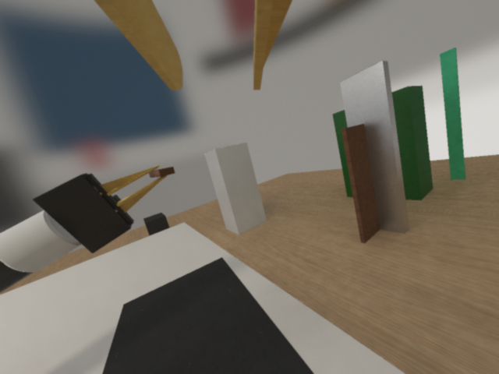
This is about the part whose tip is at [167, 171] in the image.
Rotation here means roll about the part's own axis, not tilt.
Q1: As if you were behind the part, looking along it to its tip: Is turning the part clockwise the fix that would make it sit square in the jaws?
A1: yes
